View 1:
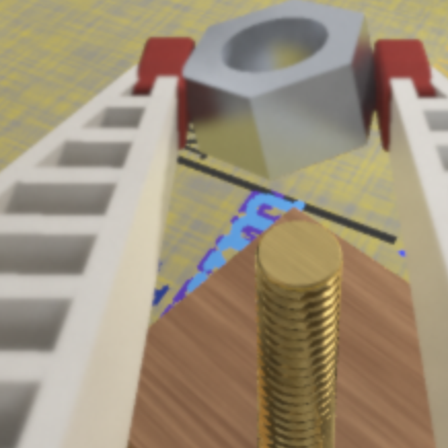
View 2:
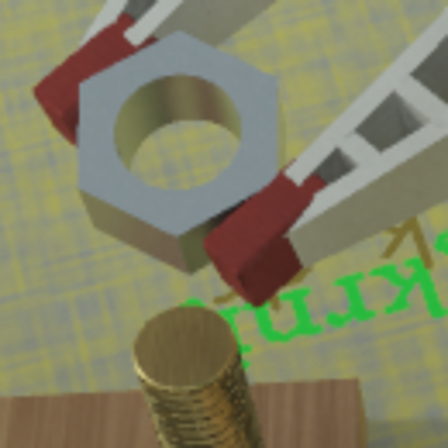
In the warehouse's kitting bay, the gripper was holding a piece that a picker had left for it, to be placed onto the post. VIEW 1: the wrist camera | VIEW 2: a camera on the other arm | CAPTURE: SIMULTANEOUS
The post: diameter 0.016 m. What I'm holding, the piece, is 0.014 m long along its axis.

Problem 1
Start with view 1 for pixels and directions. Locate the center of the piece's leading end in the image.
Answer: (292, 121)
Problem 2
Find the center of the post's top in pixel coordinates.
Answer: (299, 251)
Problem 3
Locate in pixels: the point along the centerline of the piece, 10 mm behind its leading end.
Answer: (279, 64)
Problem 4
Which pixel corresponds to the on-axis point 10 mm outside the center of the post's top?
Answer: (299, 209)
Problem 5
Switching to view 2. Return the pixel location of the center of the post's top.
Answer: (183, 345)
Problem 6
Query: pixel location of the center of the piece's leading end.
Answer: (190, 174)
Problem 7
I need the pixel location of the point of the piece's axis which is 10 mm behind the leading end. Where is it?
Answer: (181, 143)
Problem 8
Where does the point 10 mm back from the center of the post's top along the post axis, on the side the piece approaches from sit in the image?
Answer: (172, 307)
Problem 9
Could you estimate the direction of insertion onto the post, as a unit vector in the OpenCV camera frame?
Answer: [0.02, 0.56, 0.83]
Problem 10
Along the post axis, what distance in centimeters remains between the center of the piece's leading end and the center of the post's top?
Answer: 3.57 cm
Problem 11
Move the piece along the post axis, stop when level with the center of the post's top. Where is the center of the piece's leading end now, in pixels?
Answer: (229, 323)
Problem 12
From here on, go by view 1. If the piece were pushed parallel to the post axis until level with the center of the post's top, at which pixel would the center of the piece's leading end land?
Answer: (290, 285)
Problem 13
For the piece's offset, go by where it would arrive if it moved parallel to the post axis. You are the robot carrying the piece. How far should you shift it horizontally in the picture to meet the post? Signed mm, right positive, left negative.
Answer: +1.5 mm
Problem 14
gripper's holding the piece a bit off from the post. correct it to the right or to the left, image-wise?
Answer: to the right
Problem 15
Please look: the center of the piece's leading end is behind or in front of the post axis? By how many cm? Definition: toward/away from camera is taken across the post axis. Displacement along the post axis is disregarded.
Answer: in front, 0.74 cm
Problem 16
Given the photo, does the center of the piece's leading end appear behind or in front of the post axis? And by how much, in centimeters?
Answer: in front, 0.74 cm
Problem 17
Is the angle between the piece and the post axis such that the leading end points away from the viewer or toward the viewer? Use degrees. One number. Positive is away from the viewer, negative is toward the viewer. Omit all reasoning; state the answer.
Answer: -7
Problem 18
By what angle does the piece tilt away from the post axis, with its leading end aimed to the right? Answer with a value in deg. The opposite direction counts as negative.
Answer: 12
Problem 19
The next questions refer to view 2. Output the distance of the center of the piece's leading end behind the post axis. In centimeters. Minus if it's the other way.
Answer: 0.18
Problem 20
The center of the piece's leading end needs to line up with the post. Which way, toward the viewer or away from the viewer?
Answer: toward
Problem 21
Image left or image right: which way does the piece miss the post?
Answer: Image right
